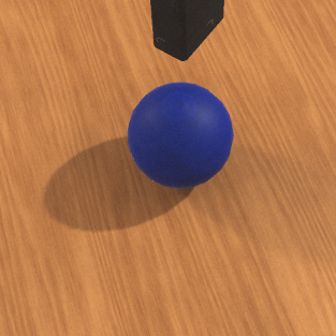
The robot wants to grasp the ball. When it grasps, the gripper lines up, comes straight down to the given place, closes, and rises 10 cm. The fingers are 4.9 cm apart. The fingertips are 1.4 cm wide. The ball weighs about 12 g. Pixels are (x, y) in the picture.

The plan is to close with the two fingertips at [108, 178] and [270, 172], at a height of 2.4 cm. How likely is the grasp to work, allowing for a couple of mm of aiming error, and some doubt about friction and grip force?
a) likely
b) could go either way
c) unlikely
c
